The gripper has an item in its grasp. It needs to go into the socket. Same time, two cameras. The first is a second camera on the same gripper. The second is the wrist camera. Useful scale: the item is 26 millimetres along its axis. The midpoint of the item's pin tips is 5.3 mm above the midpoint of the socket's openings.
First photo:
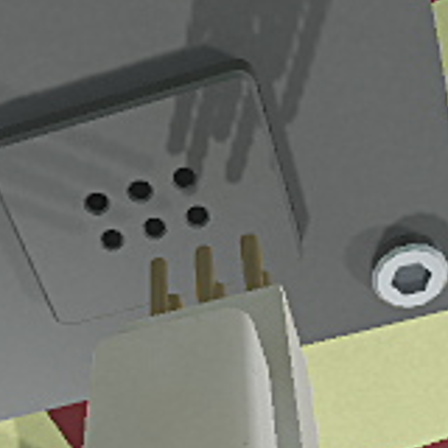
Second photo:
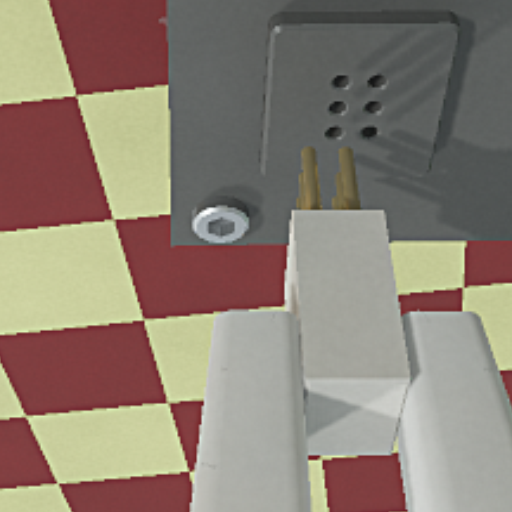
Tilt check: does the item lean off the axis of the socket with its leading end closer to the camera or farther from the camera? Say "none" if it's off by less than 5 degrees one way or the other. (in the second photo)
none
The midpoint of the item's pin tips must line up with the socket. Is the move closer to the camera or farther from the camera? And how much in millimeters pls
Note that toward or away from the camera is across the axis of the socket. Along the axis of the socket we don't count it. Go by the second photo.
Closer, 3.1 mm
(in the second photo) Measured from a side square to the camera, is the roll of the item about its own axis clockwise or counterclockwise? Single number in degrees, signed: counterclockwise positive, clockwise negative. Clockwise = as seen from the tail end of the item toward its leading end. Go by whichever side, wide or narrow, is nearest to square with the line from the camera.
-9
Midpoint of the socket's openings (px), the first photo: (147, 210)
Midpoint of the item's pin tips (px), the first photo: (210, 271)
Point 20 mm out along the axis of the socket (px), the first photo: (146, 372)
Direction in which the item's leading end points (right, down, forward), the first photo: [0.00, -0.69, 0.72]
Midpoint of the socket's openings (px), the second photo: (356, 108)
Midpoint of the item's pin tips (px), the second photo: (324, 176)
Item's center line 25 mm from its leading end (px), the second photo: (349, 411)
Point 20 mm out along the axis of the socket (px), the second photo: (386, 275)
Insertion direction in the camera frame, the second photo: [-0.03, -0.67, 0.74]
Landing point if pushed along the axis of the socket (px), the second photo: (318, 136)
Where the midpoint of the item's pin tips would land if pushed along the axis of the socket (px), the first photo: (207, 232)
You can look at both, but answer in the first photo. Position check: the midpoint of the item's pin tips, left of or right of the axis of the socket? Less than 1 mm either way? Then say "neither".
Right
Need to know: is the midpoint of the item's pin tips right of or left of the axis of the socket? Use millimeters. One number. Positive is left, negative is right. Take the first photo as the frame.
-4.7
